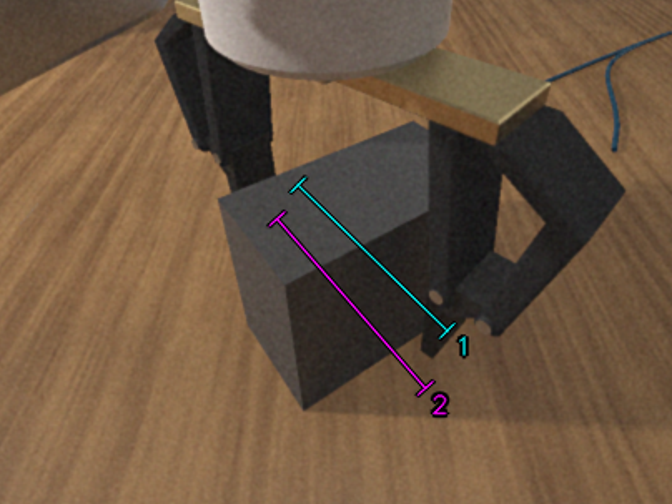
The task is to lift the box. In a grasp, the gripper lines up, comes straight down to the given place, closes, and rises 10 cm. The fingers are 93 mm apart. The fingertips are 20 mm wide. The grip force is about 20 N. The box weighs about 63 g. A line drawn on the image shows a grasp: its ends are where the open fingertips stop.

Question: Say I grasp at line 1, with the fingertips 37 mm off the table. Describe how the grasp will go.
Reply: It's held firmly, and lifts cleanly.
